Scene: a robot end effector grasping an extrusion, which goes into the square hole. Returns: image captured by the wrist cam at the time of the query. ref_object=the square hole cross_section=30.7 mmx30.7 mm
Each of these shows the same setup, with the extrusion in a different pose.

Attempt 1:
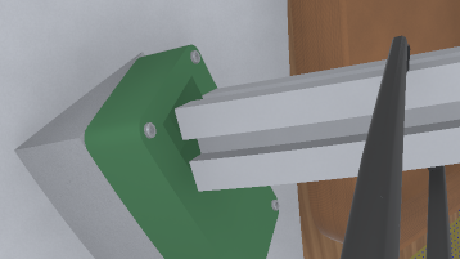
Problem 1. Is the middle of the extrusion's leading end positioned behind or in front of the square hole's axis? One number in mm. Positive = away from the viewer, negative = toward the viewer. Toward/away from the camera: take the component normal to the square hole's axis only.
-4.9

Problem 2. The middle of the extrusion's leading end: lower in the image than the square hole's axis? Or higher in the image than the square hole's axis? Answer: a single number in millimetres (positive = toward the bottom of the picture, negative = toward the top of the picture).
3.1
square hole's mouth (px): (195, 131)
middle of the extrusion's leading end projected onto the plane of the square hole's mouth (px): (190, 140)
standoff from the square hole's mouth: 7.4 mm

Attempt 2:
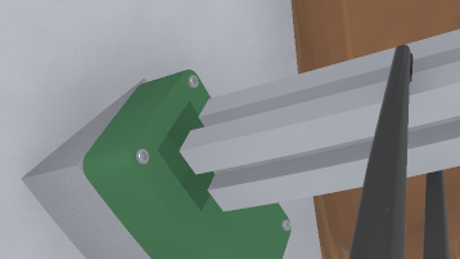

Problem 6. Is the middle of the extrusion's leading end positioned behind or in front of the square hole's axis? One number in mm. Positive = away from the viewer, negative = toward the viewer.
-2.0

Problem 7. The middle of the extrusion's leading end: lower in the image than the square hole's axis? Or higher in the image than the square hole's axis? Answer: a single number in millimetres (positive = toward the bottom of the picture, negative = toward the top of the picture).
1.4
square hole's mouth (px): (194, 155)
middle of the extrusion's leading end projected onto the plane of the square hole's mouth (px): (192, 159)
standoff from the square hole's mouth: 11.2 mm

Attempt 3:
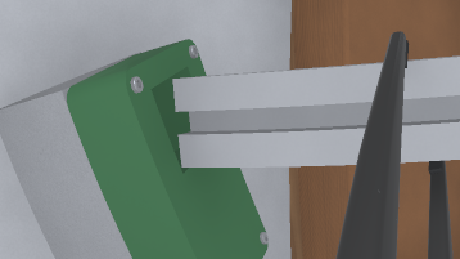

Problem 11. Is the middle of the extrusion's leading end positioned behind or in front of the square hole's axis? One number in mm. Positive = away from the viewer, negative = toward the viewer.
3.5

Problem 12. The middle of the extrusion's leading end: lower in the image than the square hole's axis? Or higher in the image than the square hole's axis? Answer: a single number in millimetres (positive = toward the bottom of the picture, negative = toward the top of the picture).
1.6
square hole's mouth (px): (184, 117)
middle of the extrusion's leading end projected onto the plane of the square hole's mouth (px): (190, 120)
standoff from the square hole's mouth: 3.7 mm

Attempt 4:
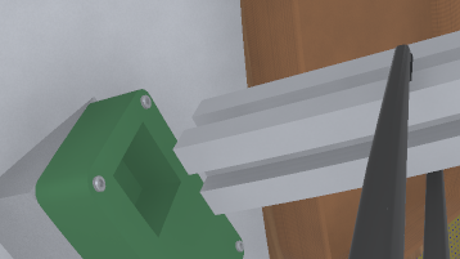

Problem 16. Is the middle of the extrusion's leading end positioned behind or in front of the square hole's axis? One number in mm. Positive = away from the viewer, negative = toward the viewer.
6.2

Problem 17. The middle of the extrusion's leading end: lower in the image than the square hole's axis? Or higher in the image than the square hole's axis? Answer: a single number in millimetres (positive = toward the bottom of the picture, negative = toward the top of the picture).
-3.7
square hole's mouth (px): (149, 179)
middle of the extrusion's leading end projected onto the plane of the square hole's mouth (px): (156, 167)
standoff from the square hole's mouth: 23.4 mm

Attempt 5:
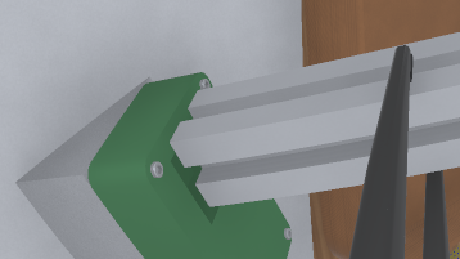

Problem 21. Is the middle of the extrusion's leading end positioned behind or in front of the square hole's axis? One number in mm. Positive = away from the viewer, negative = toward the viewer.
-1.4

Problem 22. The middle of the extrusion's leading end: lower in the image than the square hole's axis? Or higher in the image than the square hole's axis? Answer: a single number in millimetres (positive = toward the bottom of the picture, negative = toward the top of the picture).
-6.1
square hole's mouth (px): (205, 164)
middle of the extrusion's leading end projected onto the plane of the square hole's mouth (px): (201, 148)
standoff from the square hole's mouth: 0.8 mm

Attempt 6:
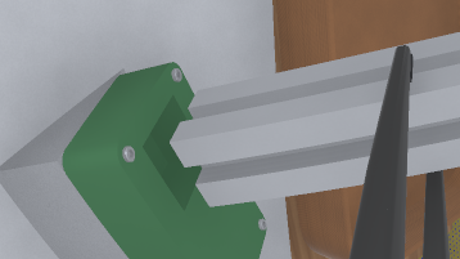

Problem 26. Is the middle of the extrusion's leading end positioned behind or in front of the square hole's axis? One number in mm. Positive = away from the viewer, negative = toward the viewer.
0.0

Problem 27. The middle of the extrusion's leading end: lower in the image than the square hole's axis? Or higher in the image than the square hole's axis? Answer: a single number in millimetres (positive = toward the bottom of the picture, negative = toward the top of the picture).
0.0
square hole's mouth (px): (177, 152)
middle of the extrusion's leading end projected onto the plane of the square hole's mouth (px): (177, 152)
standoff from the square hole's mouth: 11.1 mm

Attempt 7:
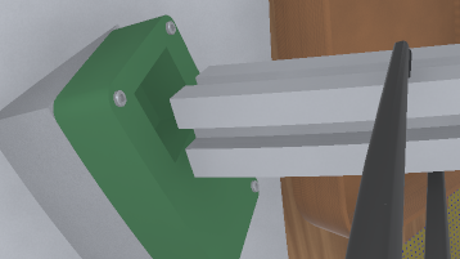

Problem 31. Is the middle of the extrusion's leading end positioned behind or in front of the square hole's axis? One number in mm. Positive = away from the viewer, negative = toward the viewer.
4.2

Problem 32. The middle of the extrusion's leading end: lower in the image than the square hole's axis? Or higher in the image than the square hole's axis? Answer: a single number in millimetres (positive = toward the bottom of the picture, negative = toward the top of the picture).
8.0
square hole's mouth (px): (169, 103)
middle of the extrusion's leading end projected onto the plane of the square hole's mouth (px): (180, 123)
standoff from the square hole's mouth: 9.5 mm

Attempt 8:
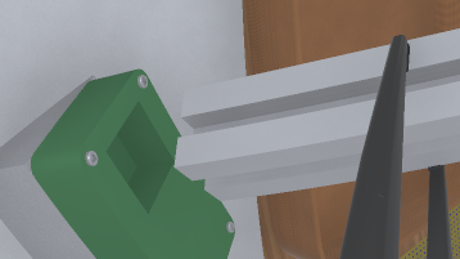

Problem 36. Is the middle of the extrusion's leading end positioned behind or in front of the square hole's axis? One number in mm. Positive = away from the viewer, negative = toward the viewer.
0.0

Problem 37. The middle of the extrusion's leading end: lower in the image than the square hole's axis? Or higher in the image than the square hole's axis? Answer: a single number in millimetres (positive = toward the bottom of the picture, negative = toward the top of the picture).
0.1
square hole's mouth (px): (142, 156)
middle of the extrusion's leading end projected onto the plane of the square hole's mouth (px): (142, 156)
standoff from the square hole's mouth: 27.5 mm
